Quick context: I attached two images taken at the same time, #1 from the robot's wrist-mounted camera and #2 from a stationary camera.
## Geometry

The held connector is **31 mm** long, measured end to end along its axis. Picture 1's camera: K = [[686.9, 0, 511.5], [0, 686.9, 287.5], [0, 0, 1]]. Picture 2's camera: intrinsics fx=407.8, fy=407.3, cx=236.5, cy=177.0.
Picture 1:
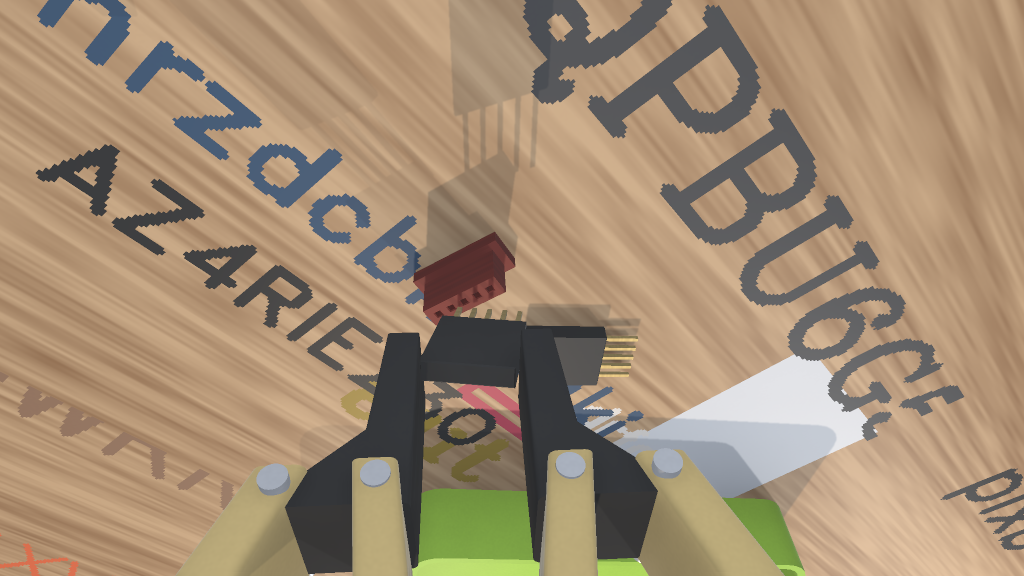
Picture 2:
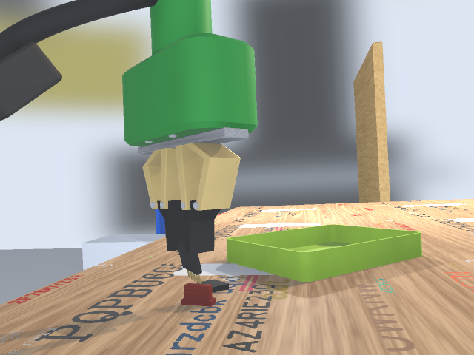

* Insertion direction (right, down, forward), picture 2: [0.05, 1.00, -0.01]
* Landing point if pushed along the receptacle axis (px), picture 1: (489, 306)
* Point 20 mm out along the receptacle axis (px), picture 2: (196, 256)
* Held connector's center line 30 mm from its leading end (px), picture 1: (467, 373)
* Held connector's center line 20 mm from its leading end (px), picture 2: (189, 256)
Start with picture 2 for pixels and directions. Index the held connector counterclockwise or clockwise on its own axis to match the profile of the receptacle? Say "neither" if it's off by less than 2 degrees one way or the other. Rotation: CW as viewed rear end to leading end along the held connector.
Counterclockwise
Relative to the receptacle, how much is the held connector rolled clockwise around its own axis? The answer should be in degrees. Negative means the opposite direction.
31.5
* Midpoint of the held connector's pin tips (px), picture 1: (489, 311)
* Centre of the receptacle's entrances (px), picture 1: (464, 301)
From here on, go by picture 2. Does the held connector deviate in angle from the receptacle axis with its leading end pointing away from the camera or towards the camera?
Away
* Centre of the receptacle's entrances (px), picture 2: (197, 284)
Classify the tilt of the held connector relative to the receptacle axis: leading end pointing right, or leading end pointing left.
Right
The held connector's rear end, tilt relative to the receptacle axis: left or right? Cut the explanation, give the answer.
Left
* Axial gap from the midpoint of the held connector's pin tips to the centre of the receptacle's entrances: 1.6 mm
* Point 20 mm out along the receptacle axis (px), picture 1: (464, 364)
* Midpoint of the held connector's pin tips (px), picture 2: (195, 280)
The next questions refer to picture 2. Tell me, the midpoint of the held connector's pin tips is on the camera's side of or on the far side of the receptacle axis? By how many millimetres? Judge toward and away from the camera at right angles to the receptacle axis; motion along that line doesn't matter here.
Far side, 5.8 mm
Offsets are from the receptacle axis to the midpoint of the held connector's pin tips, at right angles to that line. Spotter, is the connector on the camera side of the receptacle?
No
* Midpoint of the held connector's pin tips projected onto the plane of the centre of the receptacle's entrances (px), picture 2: (195, 282)
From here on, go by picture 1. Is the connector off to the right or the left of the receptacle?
It's off to the right.
